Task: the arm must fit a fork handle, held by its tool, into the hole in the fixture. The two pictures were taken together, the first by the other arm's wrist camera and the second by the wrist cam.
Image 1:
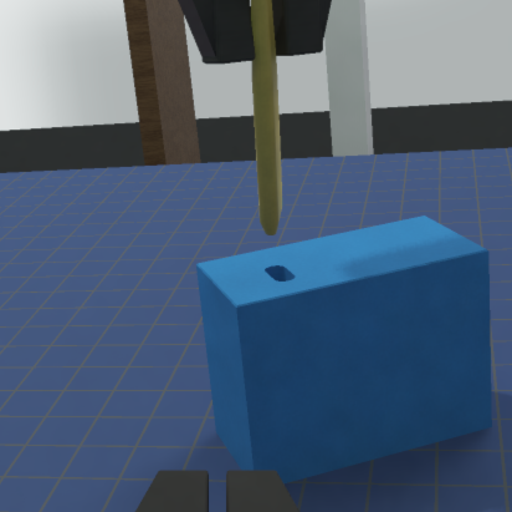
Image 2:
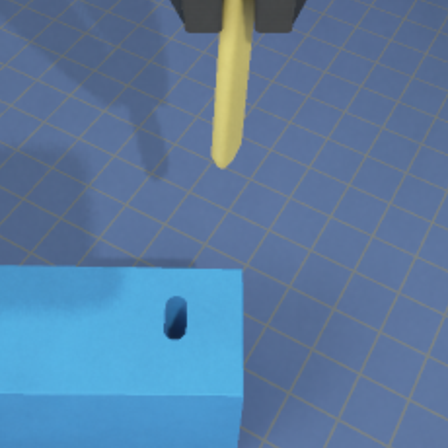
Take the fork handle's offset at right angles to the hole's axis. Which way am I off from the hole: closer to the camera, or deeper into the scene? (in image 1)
Closer to the camera.

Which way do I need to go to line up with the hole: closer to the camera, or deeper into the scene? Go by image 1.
Deeper into the scene.

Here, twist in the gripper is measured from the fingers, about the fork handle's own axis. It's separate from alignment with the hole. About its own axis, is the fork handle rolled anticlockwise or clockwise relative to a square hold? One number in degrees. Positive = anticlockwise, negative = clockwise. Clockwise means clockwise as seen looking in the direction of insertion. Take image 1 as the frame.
-27.2

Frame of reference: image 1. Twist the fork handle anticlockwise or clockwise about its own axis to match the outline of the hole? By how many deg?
Anticlockwise, 28.3°

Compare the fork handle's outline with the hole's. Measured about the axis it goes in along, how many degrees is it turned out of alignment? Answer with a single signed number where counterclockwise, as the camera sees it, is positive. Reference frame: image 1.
-28.3 degrees

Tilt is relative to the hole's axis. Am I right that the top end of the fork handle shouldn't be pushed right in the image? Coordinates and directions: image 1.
Yes

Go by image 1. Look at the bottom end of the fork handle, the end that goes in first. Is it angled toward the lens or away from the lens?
away

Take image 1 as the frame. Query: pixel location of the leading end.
(272, 227)

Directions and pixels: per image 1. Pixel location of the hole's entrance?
(279, 273)

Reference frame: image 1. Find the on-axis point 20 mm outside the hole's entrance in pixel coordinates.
(273, 200)

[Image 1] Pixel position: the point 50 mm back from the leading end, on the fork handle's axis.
(261, 13)

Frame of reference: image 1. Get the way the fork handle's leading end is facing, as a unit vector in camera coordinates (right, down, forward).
[0.07, 0.82, 0.56]

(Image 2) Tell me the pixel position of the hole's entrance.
(175, 317)

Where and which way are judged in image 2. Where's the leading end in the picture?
(225, 161)

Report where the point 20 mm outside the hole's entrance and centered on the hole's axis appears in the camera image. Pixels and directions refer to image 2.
(172, 279)

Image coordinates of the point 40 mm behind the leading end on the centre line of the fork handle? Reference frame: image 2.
(238, 10)

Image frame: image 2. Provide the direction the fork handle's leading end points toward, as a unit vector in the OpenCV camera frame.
[-0.08, 0.74, 0.66]

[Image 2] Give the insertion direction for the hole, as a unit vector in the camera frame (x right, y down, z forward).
[-0.04, 0.56, 0.83]

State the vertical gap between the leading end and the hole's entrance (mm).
24.1 mm

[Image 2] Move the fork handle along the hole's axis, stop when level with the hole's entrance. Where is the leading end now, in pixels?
(223, 215)

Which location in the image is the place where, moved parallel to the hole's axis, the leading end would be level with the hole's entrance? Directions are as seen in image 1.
(281, 326)

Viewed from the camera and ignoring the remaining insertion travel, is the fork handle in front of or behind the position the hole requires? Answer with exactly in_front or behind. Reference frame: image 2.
behind

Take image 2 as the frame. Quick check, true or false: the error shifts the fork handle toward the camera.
False
